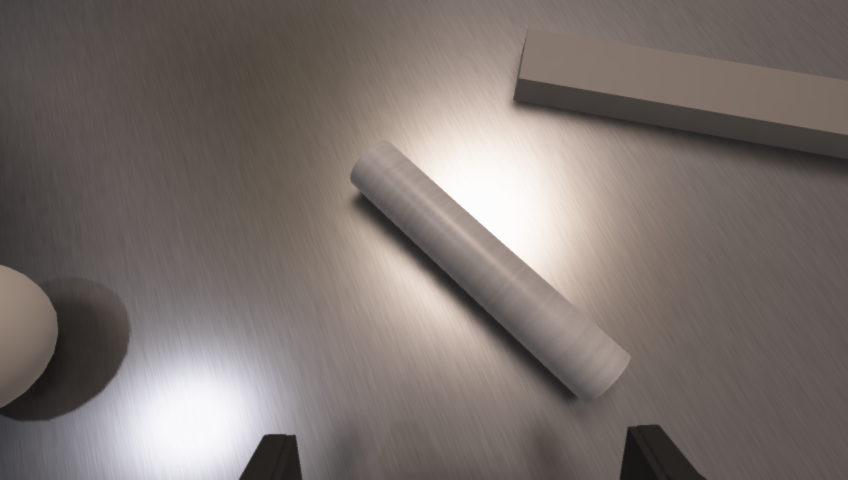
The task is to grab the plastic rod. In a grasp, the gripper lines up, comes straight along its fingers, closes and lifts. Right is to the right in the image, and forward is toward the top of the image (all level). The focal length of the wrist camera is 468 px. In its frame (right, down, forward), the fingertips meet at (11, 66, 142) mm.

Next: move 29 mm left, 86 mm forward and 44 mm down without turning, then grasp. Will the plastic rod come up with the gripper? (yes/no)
no

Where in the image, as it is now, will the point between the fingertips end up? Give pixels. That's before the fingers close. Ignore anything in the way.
(386, 238)
